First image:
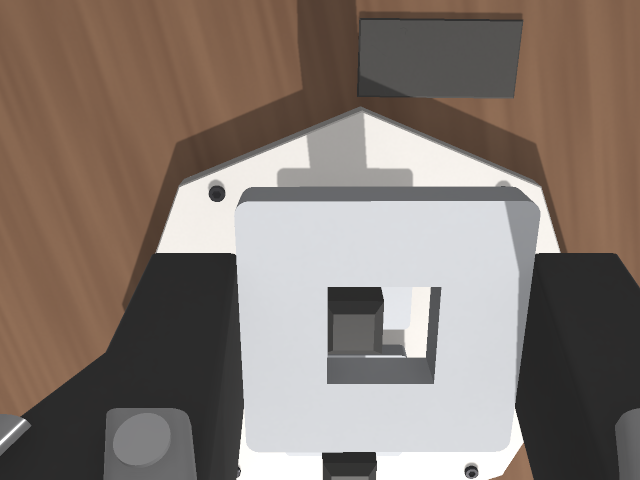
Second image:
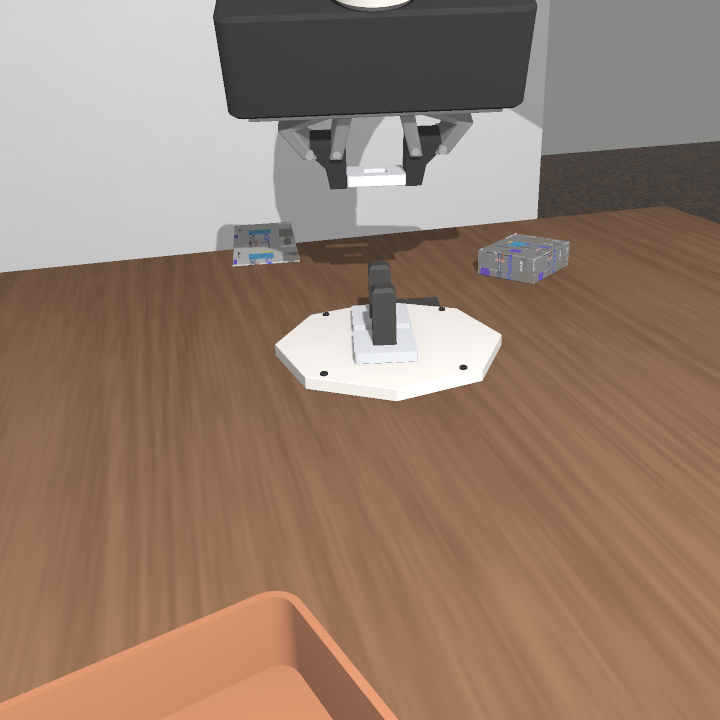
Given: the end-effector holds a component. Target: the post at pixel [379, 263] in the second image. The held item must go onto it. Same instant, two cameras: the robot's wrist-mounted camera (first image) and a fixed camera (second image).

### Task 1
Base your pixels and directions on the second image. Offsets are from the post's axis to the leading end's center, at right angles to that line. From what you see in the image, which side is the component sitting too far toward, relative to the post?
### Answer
The left
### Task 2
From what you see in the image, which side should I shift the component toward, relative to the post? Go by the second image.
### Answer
The right
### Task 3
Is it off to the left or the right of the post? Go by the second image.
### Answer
left
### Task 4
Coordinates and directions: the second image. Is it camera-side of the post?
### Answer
No.
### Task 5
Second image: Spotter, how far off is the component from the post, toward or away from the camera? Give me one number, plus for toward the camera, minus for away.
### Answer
-26.4 mm
